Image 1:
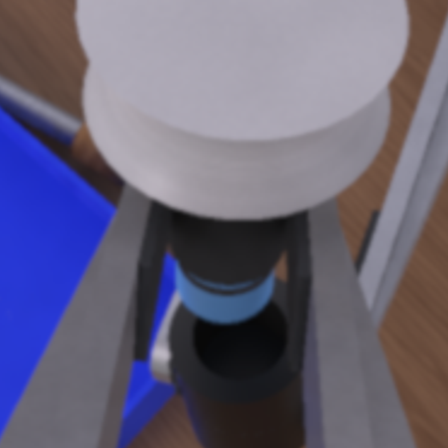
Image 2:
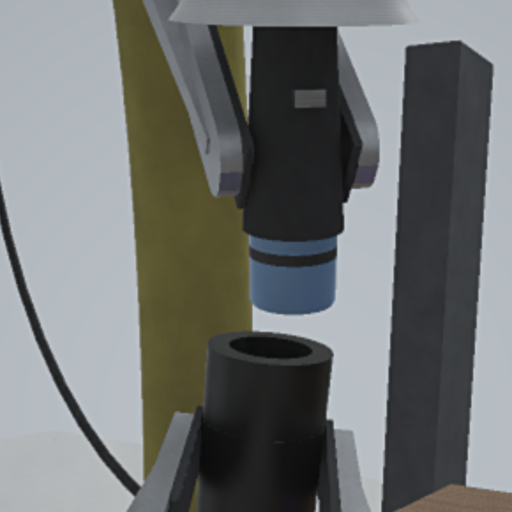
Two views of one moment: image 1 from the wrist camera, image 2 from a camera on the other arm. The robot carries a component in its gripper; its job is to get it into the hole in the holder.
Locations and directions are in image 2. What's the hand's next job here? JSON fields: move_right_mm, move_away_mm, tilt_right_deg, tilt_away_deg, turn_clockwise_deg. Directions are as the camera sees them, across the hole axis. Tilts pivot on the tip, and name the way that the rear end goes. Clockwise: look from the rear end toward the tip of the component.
{"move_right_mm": -3.0, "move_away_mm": 3.5, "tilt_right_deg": 5, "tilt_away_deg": 7, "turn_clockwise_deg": 0}
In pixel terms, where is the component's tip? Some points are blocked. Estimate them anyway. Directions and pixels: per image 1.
(224, 281)
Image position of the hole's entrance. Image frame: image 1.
(240, 334)
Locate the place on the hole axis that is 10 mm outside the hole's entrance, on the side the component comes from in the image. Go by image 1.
(235, 305)
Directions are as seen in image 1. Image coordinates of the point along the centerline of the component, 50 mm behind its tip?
(240, 54)
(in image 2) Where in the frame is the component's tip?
(292, 301)
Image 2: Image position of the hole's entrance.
(270, 347)
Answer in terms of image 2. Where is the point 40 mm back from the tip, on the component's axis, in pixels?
(294, 43)
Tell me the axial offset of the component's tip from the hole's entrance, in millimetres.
9 mm
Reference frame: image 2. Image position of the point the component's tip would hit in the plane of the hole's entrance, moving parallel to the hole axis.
(287, 354)
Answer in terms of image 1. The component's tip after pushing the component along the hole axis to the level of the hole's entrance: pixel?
(229, 308)
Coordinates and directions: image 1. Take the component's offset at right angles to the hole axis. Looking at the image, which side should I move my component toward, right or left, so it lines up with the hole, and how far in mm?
Right, 1 mm
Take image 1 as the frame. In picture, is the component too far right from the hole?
No
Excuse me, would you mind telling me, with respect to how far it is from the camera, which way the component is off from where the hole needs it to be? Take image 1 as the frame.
Too far from the camera
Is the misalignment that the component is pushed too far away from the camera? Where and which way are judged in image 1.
Yes
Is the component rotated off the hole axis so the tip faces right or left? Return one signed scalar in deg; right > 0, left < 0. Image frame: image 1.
-8
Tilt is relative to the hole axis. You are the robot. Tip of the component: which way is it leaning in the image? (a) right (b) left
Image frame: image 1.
b
